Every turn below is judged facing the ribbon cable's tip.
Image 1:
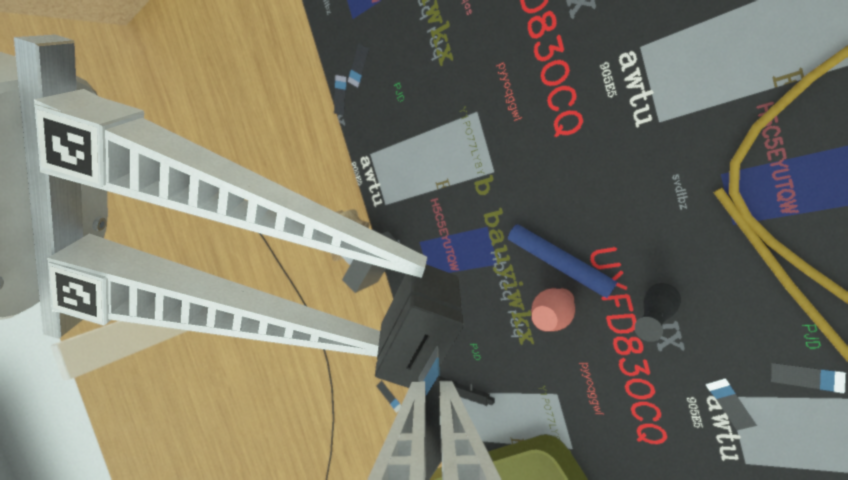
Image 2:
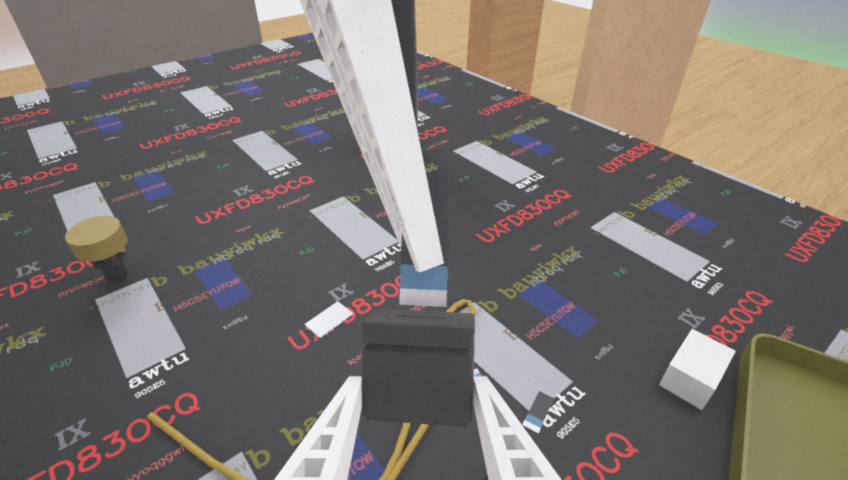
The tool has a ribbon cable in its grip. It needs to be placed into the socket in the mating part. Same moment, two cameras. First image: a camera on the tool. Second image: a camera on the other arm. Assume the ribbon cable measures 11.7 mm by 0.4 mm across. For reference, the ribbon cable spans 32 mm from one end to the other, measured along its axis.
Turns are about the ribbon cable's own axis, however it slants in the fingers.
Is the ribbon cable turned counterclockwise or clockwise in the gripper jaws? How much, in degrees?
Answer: 24° counterclockwise

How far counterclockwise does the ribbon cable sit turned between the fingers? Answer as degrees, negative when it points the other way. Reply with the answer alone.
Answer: 24
